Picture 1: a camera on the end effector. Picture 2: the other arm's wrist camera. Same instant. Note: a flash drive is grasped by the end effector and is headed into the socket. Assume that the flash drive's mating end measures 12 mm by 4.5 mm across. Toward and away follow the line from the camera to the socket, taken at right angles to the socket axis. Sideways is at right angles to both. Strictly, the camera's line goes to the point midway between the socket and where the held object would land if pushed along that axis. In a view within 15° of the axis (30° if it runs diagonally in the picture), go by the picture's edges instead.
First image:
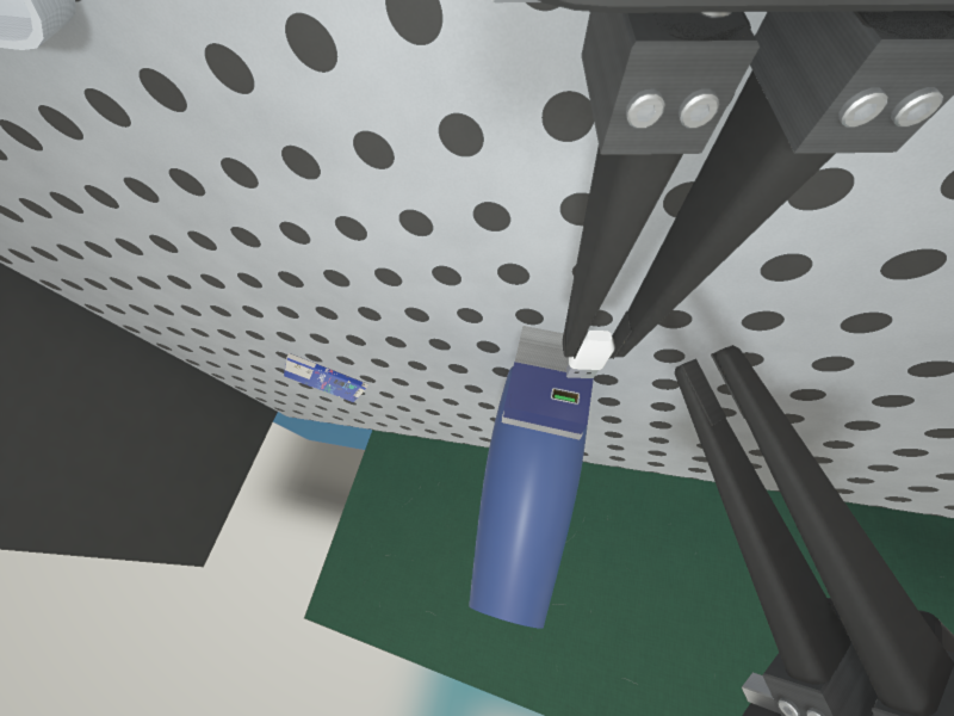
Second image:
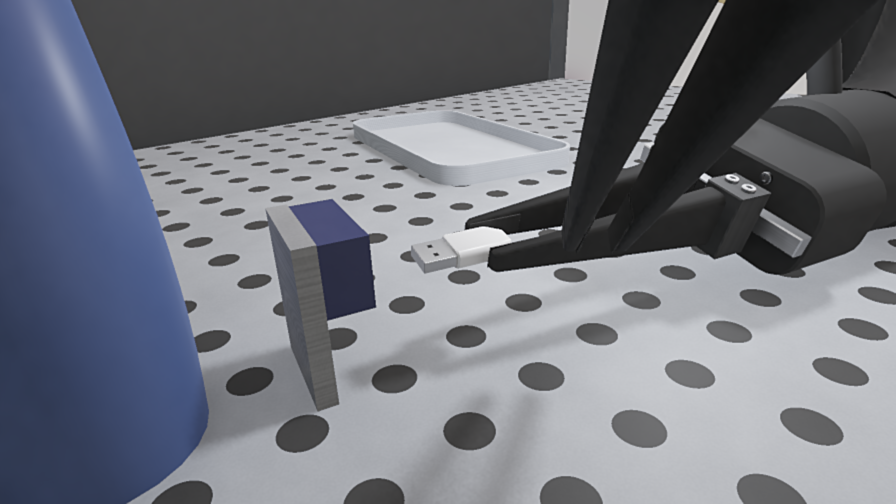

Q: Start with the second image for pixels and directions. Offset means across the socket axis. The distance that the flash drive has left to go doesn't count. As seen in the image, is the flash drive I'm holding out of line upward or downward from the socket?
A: downward
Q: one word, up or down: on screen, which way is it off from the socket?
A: down
